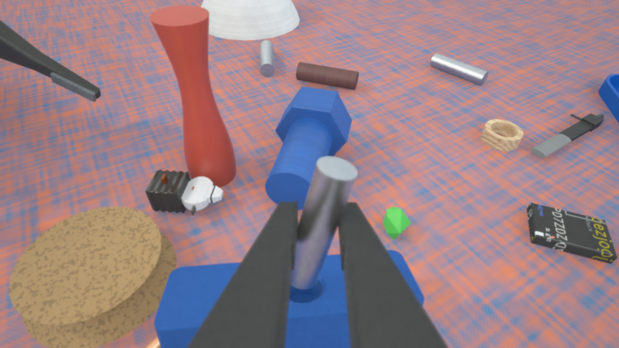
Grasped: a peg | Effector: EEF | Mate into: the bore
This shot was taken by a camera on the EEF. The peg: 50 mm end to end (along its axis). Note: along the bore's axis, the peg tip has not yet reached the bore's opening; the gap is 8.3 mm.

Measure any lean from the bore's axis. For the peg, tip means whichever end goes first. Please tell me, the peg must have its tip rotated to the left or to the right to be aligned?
To the right.
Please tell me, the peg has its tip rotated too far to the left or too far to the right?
Too far to the left.
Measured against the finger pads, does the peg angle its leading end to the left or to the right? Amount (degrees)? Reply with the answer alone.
14° left
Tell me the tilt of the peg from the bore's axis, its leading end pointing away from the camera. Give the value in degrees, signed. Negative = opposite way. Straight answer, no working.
7
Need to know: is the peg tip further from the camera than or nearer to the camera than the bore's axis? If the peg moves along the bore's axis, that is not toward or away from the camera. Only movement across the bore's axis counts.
Nearer
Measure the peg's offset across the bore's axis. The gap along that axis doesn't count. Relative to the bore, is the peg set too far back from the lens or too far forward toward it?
Too far forward toward the lens, 3 mm.
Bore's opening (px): [302, 285]
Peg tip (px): [301, 275]
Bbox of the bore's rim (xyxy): [282, 271, 322, 300]
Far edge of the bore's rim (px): [302, 271]
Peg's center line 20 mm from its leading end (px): [313, 237]
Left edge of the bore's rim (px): [282, 285]
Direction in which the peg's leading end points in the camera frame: [-0.24, 0.81, 0.53]
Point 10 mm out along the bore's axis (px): [301, 265]
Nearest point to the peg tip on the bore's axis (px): [302, 269]
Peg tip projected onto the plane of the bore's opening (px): [301, 291]
